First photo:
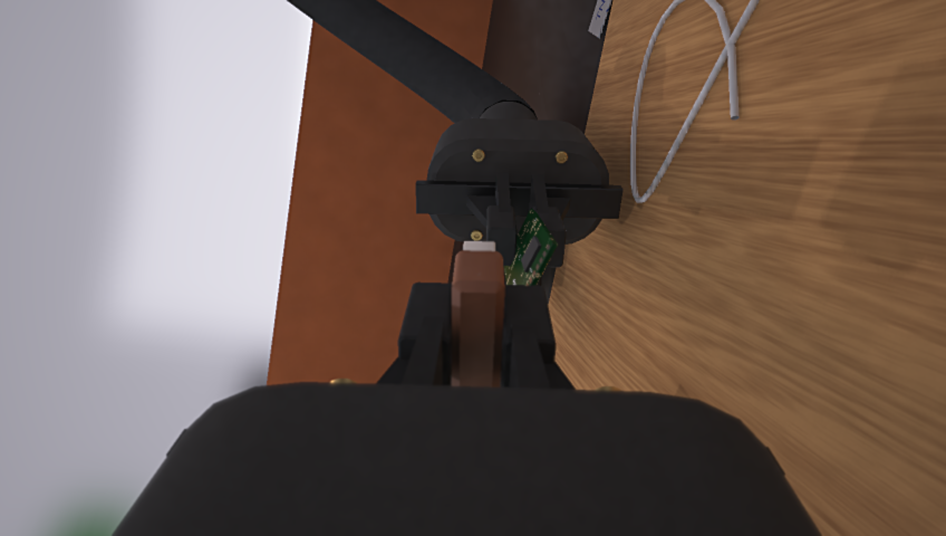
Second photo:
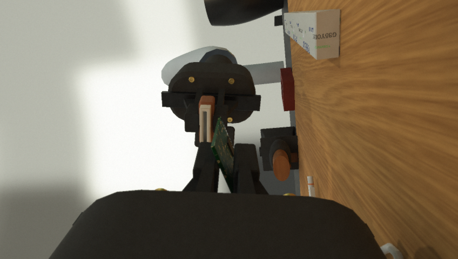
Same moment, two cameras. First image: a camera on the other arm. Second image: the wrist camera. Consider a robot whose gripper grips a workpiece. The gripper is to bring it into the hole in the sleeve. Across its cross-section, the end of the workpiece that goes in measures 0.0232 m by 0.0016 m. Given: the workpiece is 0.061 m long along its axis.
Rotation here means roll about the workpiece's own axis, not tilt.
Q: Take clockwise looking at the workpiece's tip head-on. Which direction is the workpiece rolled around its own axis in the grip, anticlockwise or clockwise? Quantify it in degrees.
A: 24 deg clockwise

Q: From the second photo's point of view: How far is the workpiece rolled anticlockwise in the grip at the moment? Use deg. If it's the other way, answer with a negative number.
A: +24

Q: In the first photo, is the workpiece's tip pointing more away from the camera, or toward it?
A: Toward

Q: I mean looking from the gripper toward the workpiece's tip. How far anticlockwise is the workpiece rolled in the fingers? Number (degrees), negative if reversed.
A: +24

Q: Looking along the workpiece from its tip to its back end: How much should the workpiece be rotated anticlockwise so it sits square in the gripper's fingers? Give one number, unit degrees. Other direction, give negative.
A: +24
